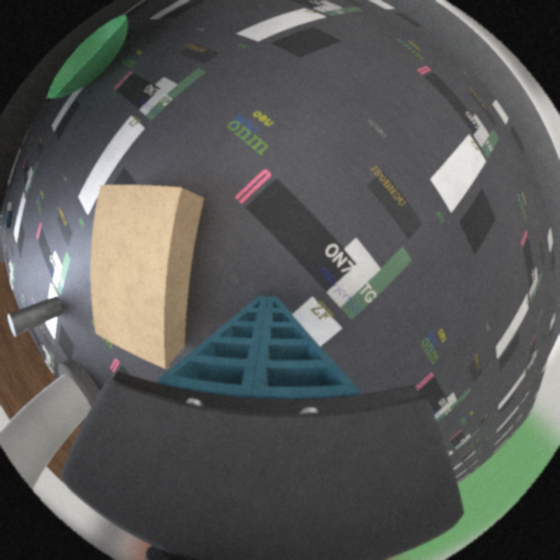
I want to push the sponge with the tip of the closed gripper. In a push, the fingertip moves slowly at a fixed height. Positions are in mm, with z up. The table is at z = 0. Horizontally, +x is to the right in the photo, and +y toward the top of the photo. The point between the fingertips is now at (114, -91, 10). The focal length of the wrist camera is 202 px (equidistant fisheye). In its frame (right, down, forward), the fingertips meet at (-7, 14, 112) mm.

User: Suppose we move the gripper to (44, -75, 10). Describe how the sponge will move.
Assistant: It slides along with almost no turn.
